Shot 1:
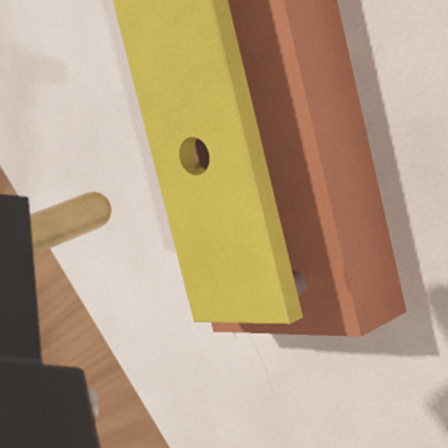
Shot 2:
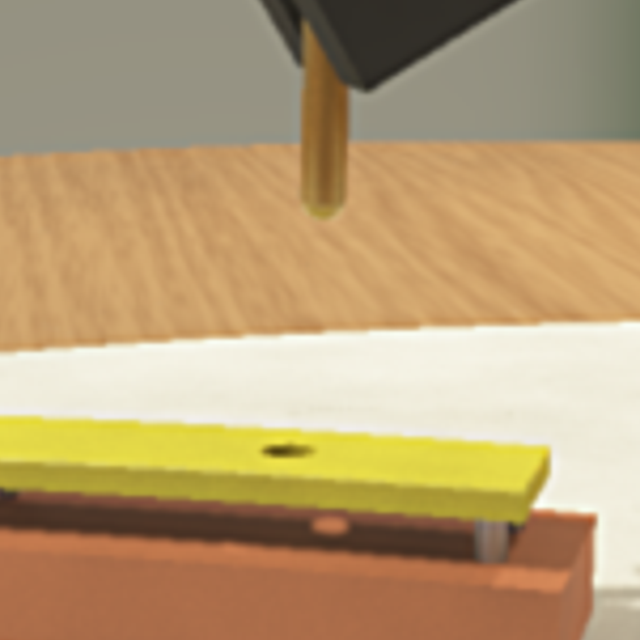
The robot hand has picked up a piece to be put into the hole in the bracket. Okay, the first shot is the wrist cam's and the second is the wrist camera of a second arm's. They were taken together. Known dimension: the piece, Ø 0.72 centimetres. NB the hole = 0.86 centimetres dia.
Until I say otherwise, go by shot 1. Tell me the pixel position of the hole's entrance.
[194, 156]

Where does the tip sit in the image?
[106, 204]

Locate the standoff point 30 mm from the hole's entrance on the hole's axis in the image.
[90, 188]

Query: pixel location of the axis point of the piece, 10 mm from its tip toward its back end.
[64, 221]

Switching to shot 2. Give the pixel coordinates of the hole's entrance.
[288, 450]

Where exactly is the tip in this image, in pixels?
[322, 220]

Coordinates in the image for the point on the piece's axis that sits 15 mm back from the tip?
[325, 124]

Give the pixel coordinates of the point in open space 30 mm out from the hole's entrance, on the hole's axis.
[285, 258]

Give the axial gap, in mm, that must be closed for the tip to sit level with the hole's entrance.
34.6 mm

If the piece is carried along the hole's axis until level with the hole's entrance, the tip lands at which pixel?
[324, 437]

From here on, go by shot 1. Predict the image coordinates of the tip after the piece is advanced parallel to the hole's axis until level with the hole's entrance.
[230, 164]

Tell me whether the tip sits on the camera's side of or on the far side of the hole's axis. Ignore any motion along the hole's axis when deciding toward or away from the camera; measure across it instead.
camera's side

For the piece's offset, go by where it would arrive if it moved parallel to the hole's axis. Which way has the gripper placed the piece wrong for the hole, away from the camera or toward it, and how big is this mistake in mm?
Toward the camera, 8.8 mm.

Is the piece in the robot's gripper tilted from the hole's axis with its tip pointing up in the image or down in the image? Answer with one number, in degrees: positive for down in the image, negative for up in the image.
-3

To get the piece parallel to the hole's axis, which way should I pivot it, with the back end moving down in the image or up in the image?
up

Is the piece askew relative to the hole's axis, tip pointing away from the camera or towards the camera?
towards

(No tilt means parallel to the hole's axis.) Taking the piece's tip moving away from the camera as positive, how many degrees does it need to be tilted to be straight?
5°
